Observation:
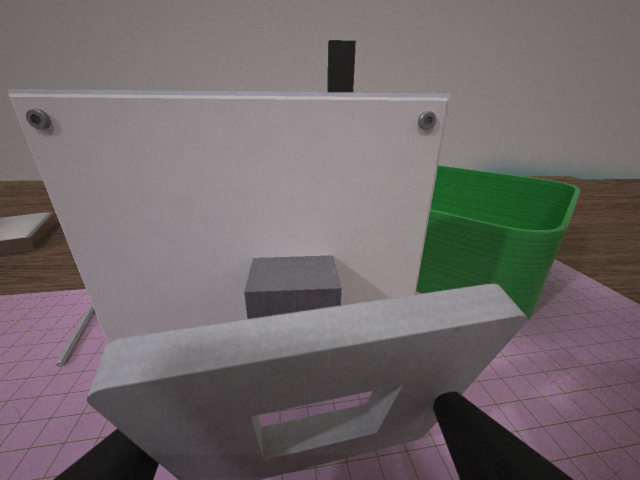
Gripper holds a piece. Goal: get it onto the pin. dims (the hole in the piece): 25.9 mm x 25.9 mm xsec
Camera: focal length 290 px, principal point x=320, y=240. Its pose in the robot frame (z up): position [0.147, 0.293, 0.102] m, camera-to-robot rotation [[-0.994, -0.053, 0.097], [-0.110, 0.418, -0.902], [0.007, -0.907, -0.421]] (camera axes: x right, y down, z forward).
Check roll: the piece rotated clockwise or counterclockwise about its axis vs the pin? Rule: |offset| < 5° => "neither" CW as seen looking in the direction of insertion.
neither
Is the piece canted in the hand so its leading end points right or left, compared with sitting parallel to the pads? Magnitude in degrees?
Left, 10°
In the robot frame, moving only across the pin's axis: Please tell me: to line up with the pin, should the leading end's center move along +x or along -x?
+x
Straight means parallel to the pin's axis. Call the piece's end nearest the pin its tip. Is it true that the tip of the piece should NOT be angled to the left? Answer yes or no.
yes
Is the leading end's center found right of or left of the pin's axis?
Right
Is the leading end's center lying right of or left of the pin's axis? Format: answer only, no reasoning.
Right
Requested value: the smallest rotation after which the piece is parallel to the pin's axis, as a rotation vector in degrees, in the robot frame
[16, 3, -8]
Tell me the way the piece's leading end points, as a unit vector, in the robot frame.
[0.31, -0.91, 0.27]
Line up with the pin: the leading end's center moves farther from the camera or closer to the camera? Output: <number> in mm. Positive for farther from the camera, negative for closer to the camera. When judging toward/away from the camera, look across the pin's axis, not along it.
1
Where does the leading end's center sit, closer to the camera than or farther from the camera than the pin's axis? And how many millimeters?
Closer, 1 mm
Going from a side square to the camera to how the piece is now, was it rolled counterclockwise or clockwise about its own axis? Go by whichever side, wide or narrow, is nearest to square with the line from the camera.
Clockwise
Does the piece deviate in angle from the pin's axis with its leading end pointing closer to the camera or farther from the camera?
Closer
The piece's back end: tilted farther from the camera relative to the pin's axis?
Yes
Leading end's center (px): x=319, y=392
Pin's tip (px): x=294, y=328
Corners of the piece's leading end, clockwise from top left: x=97, y=340, x=505, y=280, x=411, y=414, x=200, y=463
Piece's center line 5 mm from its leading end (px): x=324, y=418
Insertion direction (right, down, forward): [-0.08, -0.42, 0.90]
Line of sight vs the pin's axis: 42°
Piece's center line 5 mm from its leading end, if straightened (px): x=321, y=415
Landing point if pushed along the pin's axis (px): x=313, y=323
